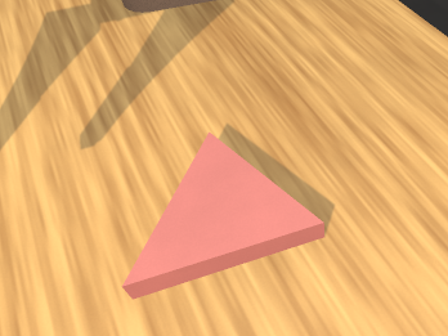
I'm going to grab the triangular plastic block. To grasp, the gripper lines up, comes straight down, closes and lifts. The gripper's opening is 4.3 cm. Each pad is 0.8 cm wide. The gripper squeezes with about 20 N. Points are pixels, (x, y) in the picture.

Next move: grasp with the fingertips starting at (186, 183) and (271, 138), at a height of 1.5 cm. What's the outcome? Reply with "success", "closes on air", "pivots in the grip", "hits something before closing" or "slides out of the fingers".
closes on air
